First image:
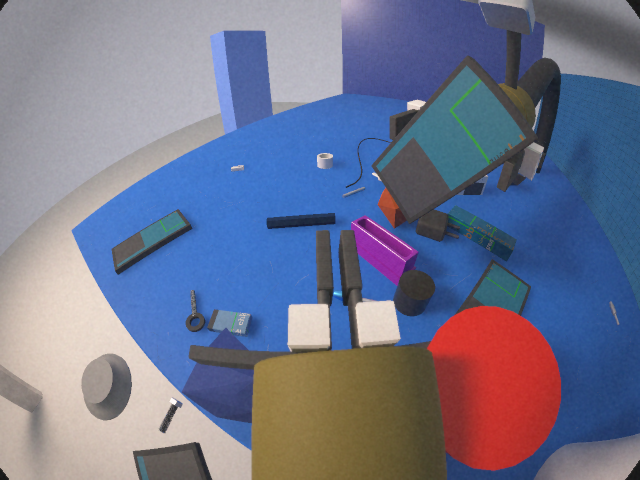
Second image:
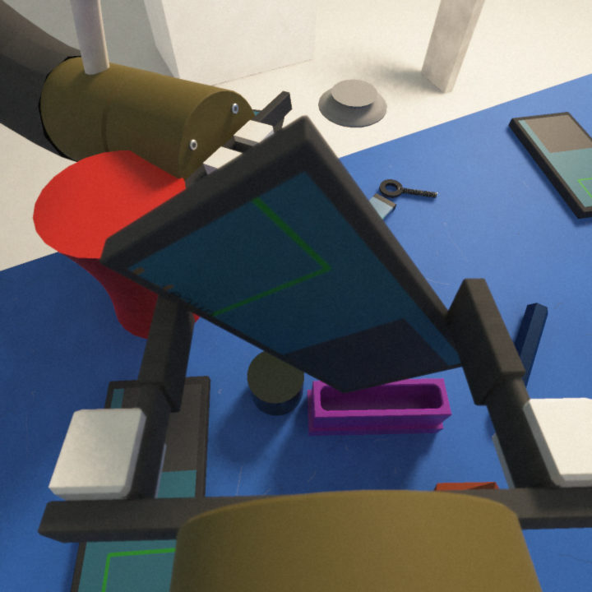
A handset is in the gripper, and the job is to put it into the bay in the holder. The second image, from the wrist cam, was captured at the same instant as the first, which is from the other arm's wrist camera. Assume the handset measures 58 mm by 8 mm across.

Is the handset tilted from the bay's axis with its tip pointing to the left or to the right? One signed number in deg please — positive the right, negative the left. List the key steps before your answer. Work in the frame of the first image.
Tip at (392, 192)
50 mm back along its center line: (431, 159)
If it were straight, that would be at (400, 134)
The difference has a component of 32.5 px to the right
At about 1.4 px/mm, that's 32.5 / 1.4 = 23.2 mm
Its back end leans asin(23.2 / 50) = 28° that way, so its tip points to the left
Answer: -28

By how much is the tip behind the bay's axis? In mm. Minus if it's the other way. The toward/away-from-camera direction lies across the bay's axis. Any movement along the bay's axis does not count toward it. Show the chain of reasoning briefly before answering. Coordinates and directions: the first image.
The first image: tip at (392, 192), bay at (383, 235)
The second image: tip at (403, 370), bay at (381, 397)
Let g be the gap along the axis, d the offset away from the first image's camera, and s the offset to the right in the first image
s ≈ 1.5 mm
In the first image it looks 36.3 mm out along the axis: 0.77 g + 0.63 d = 36.3
In the second image it looks 1.9 mm across the axis (right is positive): 0.96 d - 0.3 s = 1.9
Solving: g = 45.1 mm, d = 2.4 mm
Answer: 2.4

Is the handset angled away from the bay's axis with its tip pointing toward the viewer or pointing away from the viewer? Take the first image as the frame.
Away
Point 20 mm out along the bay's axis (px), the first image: (386, 218)
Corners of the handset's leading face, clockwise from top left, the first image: (371, 166), (376, 164), (414, 220), (409, 223)
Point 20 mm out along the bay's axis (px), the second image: (389, 384)
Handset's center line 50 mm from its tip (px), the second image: (347, 325)
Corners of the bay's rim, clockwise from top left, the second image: (319, 386), (438, 384), (443, 408), (321, 410)
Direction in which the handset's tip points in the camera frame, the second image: [0.56, 0.43, 0.71]
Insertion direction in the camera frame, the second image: [-0.01, 0.52, 0.85]
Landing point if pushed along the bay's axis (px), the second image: (382, 402)
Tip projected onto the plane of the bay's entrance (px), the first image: (385, 234)
